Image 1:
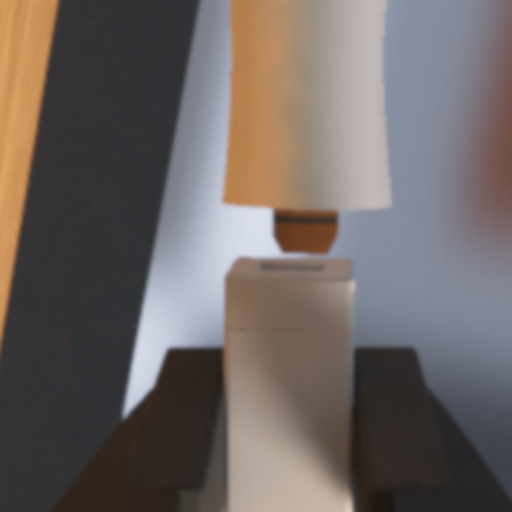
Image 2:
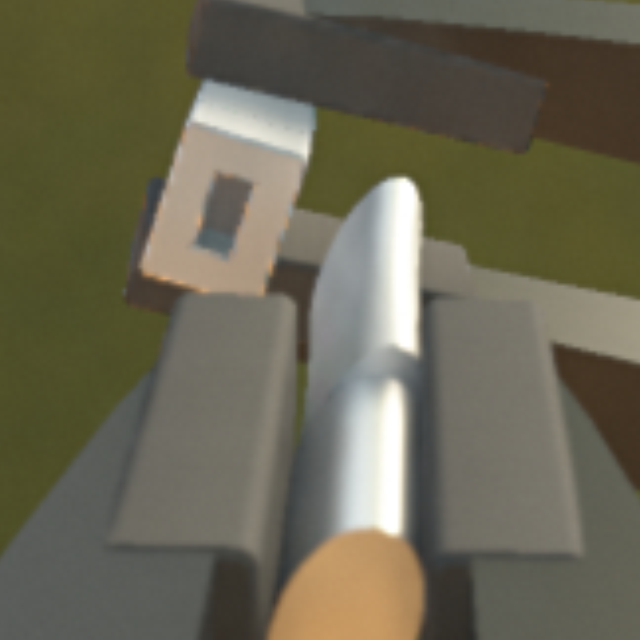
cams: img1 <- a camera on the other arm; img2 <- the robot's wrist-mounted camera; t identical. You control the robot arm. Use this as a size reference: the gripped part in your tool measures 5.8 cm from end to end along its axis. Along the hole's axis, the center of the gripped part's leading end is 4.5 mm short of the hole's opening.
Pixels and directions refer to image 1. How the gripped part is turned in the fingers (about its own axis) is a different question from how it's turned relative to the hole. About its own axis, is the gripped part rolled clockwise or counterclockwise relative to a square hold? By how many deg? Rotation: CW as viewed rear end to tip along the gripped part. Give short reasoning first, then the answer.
Across its tip, its midline runs from (282, 251) to (328, 252)
Square in the fingers, that would run from (283, 253) to (327, 251)
So it's rolled about 19° clockwise
Answer: Clockwise, 19°

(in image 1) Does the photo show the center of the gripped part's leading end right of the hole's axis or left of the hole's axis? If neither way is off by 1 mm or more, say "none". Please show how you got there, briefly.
Tip at (305, 252), hole at (291, 266)
Gap along the axis ≈ 4.5 mm
Pushed straight in, it lands at (305, 292)
Its miss has a component of 14.4 px right
Scale that way ≈ 8.59 px/mm
Offset = 14.4 / 8.59 = 1.7 mm
Answer: Right

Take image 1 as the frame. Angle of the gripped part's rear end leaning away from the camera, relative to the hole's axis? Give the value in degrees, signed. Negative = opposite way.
0

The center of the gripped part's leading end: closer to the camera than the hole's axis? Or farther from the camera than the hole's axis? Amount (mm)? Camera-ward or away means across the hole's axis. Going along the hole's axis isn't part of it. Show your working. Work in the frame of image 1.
Image 1: tip at (305, 252), hole at (291, 266)
Image 2: tip at (366, 253), hole at (223, 216)
Let g be the gap along the axis, d the offset away from image 1's camera, and s the offset to the right in image 1
s ≈ 1.7 mm
In image 1 it looks 1.5 mm out along the axis: 0.98 g + 0.22 d = 1.5
In image 2 it looks 13.1 mm across the axis (right is positive): -1.0 d - 0.01 s = 13.1
Solving: g = 4.5 mm, d = -13.1 mm
Answer: Closer, 13.1 mm

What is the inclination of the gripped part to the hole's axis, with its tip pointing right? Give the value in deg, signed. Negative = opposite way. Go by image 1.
0

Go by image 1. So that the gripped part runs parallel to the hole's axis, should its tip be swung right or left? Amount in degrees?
0°

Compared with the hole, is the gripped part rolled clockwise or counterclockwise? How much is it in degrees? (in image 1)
Clockwise, 2°

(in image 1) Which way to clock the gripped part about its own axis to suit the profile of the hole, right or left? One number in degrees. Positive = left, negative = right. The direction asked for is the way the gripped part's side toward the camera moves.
-2
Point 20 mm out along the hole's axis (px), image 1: (291, 103)
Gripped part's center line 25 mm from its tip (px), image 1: (306, 22)
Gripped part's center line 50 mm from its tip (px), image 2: (348, 553)
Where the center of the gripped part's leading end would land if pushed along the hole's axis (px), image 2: (367, 235)
